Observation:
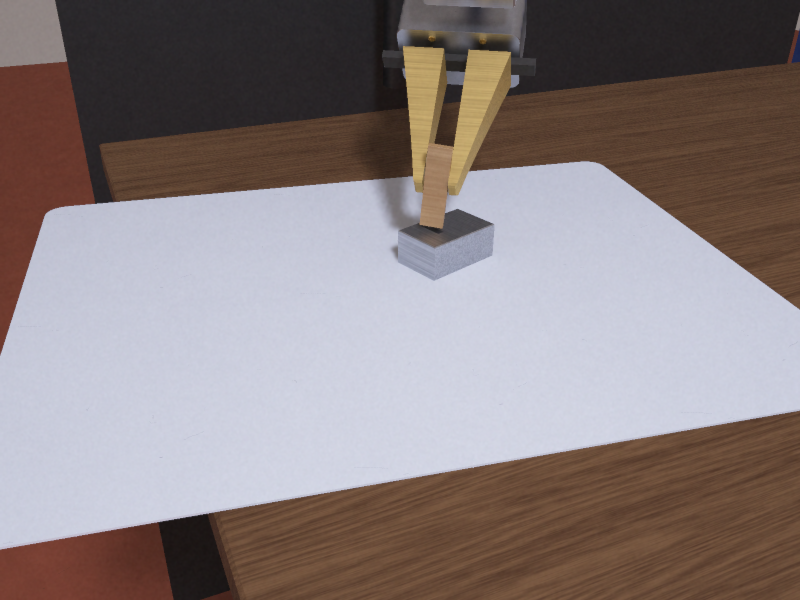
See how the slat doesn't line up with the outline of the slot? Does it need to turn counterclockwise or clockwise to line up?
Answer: clockwise
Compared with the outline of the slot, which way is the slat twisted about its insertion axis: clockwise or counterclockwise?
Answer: It's twisted counterclockwise.
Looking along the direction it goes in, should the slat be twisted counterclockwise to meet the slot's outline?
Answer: No.
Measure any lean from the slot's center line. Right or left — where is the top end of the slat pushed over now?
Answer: It is pushed over to the right.
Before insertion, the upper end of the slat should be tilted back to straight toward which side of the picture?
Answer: Left
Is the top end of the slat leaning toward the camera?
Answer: Yes
